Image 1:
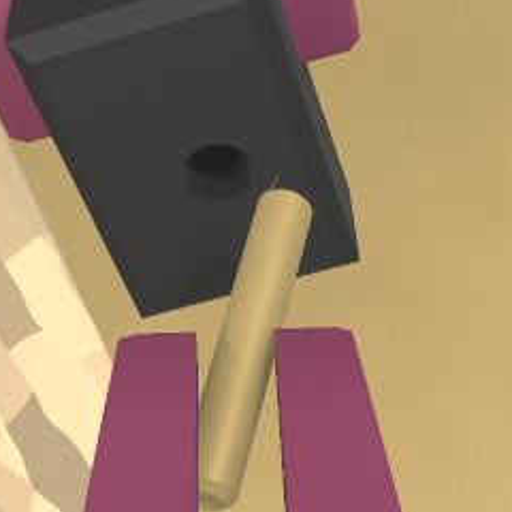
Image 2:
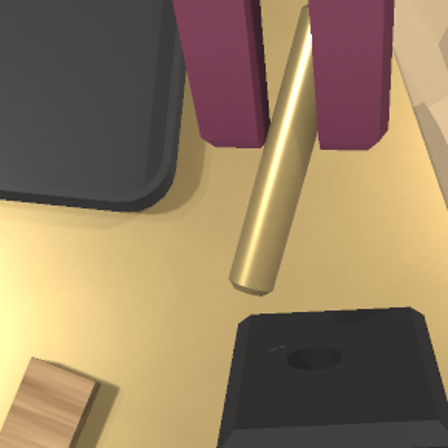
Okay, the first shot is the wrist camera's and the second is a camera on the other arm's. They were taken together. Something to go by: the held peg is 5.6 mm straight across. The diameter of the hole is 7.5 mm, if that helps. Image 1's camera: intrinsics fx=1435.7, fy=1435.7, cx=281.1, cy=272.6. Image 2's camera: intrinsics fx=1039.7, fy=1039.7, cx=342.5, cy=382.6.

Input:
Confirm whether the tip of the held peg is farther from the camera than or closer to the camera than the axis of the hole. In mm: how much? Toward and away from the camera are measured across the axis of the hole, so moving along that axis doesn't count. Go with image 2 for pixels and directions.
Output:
1 mm closer
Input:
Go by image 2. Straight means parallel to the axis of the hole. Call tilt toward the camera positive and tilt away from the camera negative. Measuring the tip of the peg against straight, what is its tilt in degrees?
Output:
+9°
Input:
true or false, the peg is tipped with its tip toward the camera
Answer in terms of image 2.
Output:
true
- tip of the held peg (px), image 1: [287, 201]
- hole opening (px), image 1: [218, 172]
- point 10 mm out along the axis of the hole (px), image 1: [220, 230]
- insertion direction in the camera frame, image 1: [-0.05, -0.64, 0.76]
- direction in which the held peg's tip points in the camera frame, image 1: [0.22, -0.80, 0.56]
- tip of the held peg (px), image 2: [248, 291]
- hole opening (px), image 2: [314, 358]
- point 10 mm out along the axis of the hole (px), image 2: [310, 283]
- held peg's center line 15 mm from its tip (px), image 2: [282, 170]
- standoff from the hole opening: 10 mm
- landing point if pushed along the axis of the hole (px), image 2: [255, 364]
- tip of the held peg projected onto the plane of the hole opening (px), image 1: [281, 145]
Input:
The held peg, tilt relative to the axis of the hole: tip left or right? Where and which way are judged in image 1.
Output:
right
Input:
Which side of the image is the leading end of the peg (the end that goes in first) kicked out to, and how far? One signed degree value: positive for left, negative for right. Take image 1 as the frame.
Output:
-16°
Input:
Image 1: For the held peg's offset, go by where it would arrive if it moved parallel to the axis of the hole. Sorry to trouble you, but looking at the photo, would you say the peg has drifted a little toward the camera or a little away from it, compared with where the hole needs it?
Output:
toward
